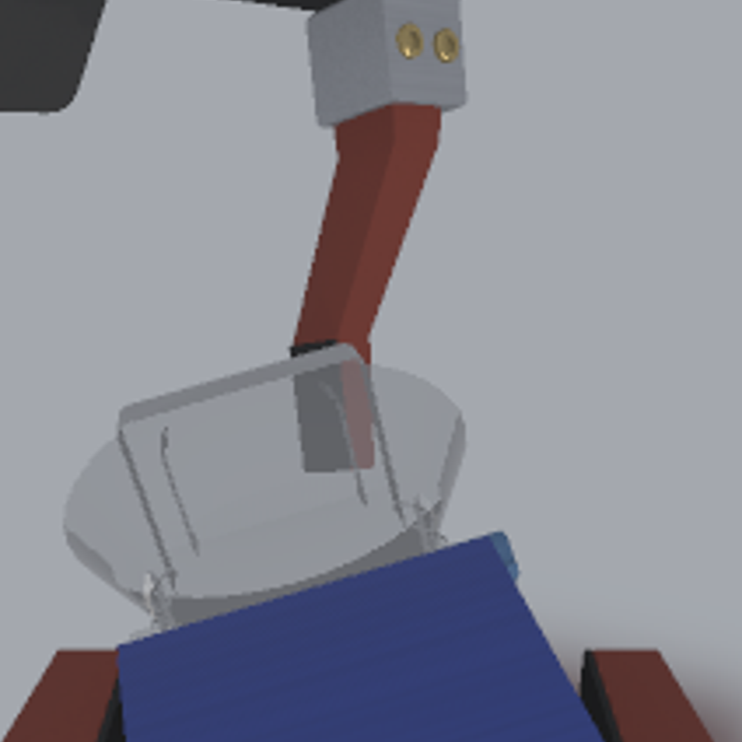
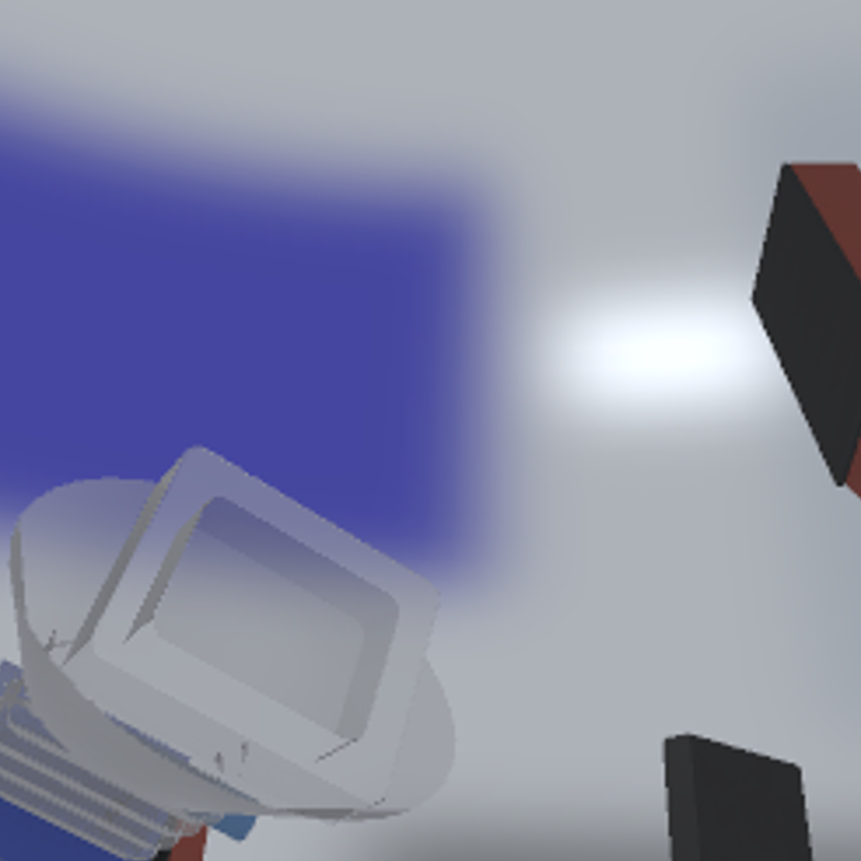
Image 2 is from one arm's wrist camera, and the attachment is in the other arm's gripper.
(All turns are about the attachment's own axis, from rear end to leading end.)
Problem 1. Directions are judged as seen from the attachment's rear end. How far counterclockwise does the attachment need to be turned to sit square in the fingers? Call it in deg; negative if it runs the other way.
-14
